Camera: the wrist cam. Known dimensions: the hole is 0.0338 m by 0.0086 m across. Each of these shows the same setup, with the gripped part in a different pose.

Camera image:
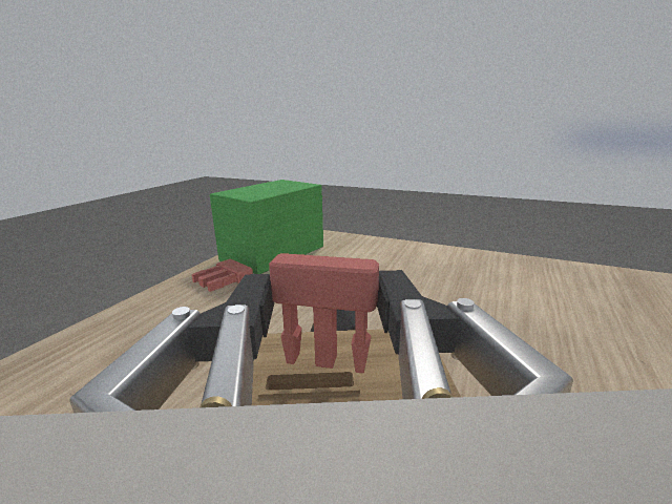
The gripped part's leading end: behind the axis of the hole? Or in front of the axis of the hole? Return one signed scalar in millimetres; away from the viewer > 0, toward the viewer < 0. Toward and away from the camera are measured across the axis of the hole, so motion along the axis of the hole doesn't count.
-0.7

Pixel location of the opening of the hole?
[309, 380]

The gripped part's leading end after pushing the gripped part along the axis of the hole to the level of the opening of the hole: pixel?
[327, 380]

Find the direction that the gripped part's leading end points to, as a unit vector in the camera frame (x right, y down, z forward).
[0.01, 0.93, 0.36]

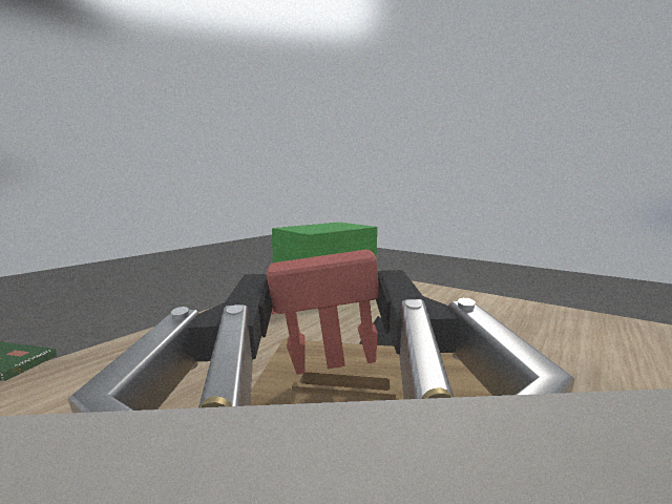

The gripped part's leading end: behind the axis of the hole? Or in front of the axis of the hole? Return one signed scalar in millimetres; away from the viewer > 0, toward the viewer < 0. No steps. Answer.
+0.5

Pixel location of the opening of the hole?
[344, 380]

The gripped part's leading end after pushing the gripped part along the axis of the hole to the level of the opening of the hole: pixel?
[335, 380]

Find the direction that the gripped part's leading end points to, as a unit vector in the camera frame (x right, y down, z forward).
[0.12, 0.94, 0.33]

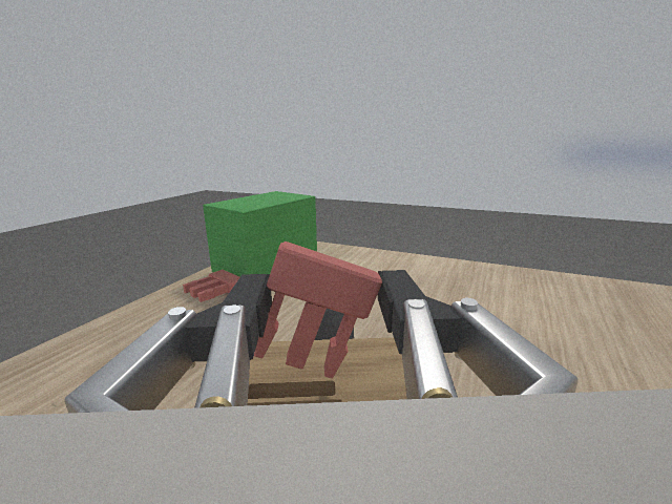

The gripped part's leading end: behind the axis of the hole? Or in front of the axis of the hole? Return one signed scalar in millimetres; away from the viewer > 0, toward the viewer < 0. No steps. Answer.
-1.2

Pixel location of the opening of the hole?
[291, 389]

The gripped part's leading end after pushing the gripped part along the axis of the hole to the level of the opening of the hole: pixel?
[296, 391]

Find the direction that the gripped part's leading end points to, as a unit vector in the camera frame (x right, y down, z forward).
[-0.34, 0.91, 0.23]

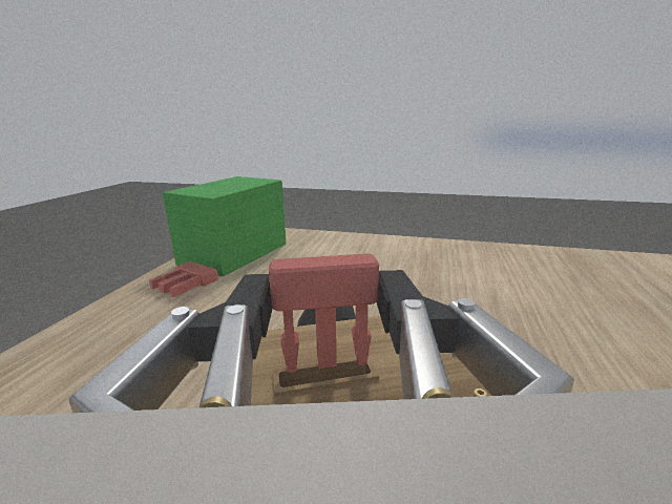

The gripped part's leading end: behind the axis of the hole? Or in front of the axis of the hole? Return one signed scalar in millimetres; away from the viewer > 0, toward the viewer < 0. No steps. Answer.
+3.7

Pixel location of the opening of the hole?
[324, 372]

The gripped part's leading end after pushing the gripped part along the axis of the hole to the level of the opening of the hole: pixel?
[326, 366]

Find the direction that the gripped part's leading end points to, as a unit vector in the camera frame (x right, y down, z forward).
[0.01, 0.93, 0.36]

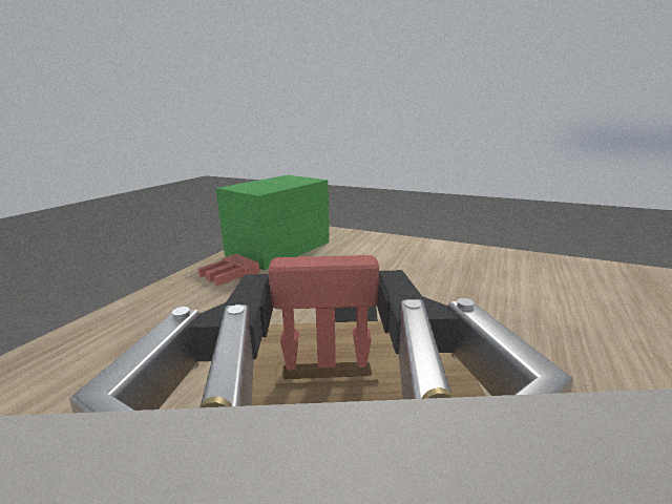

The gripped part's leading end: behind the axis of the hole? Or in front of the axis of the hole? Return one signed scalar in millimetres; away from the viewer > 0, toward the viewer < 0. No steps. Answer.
0.0

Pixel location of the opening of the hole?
[326, 370]

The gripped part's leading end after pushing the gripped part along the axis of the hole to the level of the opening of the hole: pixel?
[326, 370]

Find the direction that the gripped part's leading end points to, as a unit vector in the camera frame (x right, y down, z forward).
[0.01, 0.93, 0.36]

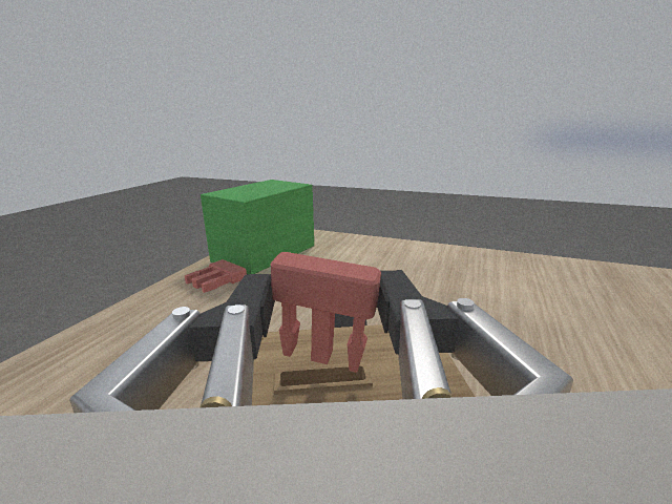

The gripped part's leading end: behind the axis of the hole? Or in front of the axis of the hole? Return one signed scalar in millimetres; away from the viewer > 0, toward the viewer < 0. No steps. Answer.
0.0

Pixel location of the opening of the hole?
[322, 375]

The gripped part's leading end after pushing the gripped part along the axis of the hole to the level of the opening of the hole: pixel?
[322, 375]

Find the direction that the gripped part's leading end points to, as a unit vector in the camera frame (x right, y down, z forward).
[-0.05, 0.88, 0.48]
